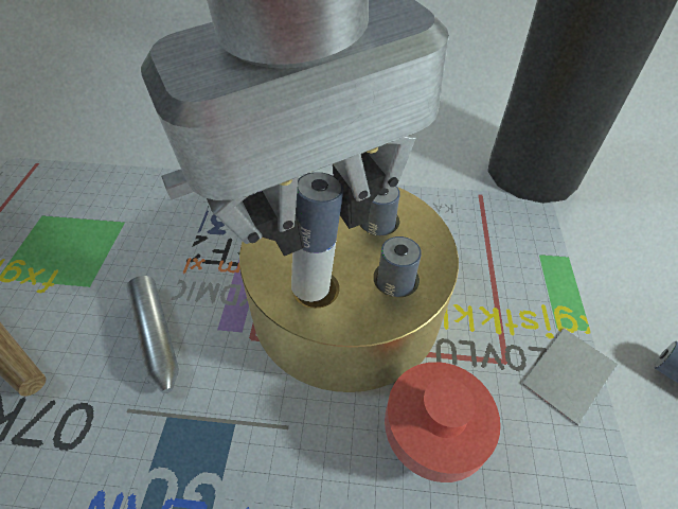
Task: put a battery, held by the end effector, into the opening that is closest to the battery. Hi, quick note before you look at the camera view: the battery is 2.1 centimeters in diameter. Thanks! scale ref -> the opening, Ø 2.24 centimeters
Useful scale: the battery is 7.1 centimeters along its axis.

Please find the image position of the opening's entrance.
[316, 288]
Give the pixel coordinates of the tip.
[310, 286]
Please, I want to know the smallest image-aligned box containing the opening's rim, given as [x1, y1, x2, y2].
[295, 272, 336, 305]
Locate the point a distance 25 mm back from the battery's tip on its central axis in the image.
[313, 255]
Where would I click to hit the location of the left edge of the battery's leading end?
[291, 286]
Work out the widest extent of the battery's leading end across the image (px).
38
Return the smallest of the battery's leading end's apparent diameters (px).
30
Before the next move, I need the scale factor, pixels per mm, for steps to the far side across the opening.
1.5
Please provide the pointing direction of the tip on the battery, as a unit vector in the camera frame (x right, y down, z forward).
[-0.10, 0.68, 0.73]
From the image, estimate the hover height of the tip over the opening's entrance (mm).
3.3
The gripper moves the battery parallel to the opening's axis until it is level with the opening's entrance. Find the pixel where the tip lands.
[310, 289]
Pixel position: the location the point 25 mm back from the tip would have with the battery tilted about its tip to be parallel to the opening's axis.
[308, 257]
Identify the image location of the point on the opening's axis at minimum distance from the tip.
[315, 284]
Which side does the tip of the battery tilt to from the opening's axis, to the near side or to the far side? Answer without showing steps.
Near side
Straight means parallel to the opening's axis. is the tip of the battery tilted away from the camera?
no
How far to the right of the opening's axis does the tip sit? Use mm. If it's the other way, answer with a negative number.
-3.1
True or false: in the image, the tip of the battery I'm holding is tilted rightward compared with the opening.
False
